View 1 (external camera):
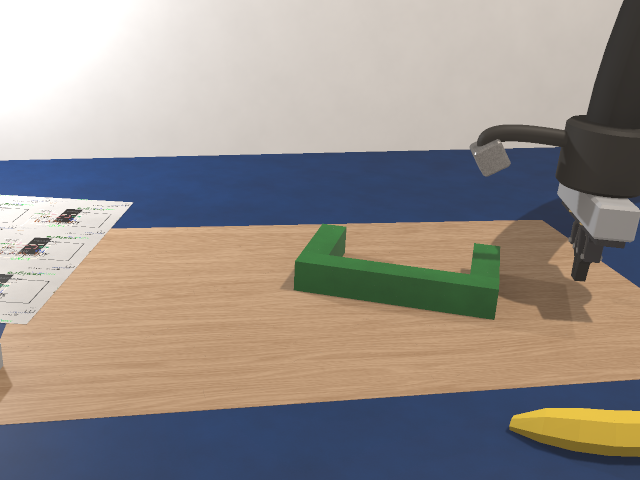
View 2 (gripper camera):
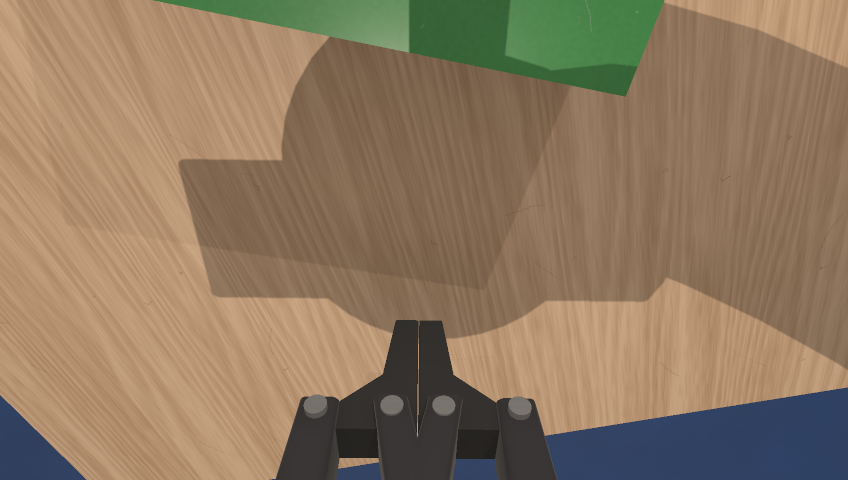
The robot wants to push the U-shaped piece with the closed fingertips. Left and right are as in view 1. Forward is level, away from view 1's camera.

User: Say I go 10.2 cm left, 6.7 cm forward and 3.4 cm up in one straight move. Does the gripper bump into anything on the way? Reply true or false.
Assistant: false
